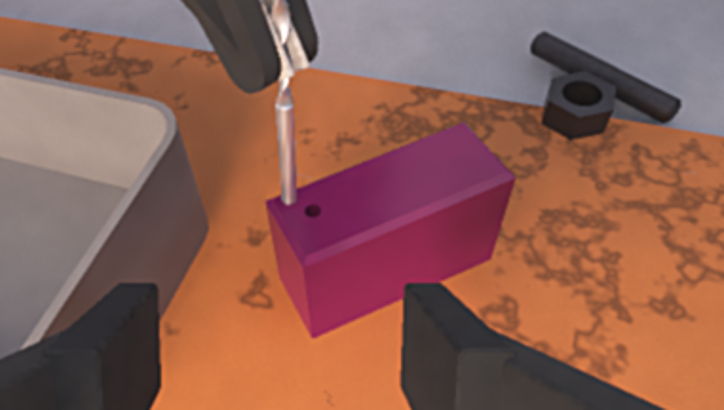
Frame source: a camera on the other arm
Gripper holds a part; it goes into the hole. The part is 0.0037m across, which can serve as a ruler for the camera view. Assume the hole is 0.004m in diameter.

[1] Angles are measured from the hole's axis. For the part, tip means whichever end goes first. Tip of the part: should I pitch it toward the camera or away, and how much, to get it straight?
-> Away, 7°

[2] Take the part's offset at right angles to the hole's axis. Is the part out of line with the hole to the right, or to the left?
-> left

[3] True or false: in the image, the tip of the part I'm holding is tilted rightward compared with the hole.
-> False

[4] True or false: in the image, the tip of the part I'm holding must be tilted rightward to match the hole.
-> True

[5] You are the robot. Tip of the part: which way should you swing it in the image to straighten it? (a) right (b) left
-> a

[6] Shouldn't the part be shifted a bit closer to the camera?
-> Yes

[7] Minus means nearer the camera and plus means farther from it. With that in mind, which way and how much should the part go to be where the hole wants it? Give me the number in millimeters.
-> -4 mm
